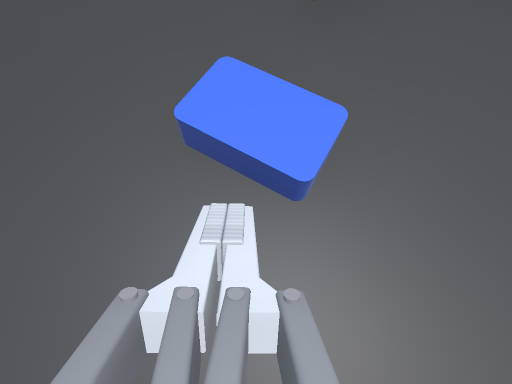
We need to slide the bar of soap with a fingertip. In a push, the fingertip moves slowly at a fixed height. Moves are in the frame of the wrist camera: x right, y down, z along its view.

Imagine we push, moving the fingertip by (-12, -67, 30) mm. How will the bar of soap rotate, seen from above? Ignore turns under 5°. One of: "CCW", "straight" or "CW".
CW
